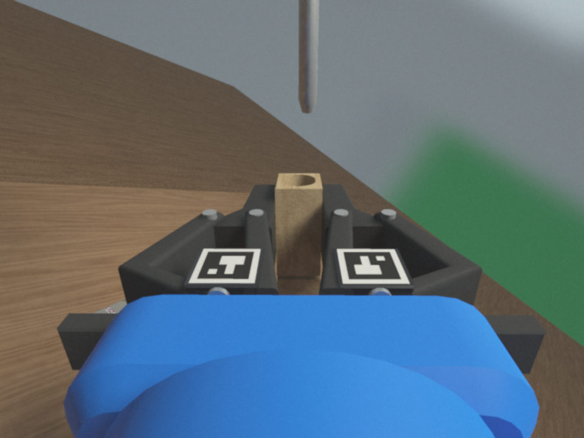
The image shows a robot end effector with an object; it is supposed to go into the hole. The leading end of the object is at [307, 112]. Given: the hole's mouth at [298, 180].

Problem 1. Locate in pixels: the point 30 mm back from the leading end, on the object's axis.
[308, 15]

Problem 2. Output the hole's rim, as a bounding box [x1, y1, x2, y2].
[281, 174, 315, 186]

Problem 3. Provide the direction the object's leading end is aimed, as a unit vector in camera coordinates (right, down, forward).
[0.00, 0.90, 0.43]

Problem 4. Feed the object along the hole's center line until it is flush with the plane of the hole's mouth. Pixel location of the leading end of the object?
[306, 180]

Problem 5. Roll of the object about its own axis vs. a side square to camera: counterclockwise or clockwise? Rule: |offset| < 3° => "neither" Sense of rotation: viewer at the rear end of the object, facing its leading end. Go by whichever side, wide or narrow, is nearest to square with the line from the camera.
counterclockwise

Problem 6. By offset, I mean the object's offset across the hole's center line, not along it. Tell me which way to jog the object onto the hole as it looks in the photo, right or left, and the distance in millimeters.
Left, 3 millimeters

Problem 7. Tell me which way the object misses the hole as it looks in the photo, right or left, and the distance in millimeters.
Right, 3 millimeters

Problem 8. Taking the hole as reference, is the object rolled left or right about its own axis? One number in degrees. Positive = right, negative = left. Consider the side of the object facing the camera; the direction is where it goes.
6

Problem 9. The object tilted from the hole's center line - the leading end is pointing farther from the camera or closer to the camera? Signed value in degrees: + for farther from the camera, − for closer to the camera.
4
